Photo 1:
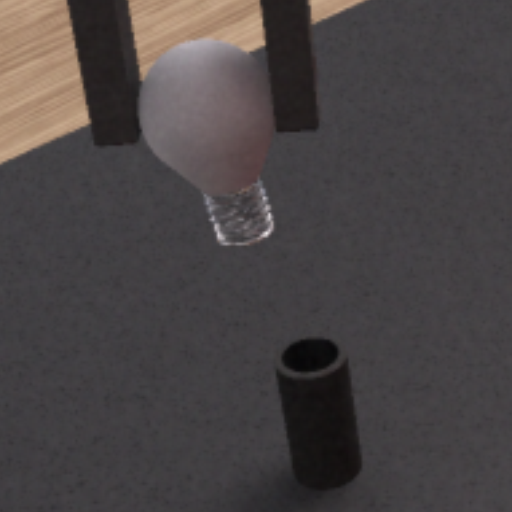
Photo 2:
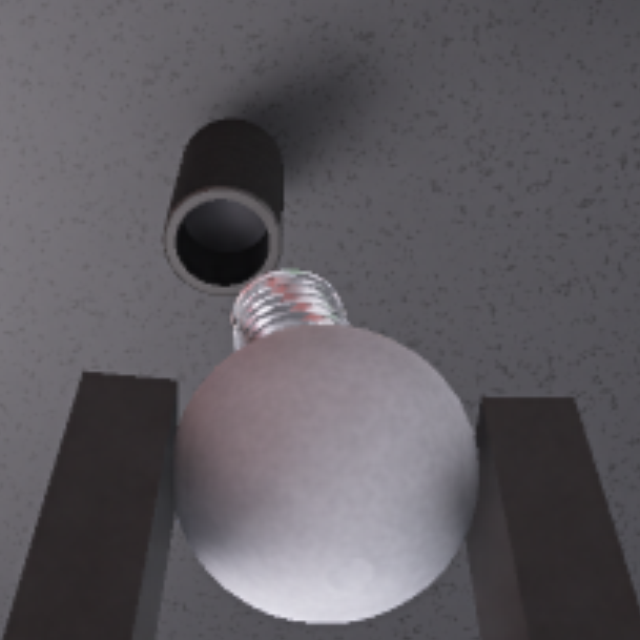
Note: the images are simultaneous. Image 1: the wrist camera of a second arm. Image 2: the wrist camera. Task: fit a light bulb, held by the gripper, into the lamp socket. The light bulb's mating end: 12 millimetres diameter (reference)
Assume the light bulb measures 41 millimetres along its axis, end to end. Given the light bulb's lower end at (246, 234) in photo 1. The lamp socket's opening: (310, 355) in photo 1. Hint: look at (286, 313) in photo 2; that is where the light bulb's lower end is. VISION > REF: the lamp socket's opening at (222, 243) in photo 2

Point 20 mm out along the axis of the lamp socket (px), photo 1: (298, 279)
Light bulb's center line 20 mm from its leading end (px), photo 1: (219, 144)
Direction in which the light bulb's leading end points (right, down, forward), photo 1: [0.19, 0.86, 0.47]
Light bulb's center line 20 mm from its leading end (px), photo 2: (312, 424)
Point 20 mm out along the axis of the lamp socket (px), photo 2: (214, 305)
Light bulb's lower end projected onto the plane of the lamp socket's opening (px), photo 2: (285, 195)
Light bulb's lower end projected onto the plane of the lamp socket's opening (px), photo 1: (272, 379)
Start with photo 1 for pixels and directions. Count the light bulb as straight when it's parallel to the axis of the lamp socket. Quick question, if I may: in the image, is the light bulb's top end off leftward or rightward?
It is off 6° leftward.
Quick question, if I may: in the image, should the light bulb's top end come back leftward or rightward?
It should come back 6° rightward.
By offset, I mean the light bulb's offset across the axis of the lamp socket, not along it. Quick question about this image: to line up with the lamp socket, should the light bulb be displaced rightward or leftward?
It should be displaced rightward.
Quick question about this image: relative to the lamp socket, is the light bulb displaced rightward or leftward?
It's displaced leftward.
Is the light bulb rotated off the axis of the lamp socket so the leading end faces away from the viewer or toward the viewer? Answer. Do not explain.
Toward
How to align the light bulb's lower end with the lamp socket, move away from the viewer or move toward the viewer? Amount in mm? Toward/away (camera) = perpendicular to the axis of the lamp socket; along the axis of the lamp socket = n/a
6.4 mm away
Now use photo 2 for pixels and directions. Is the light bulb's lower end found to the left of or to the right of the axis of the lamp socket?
Right
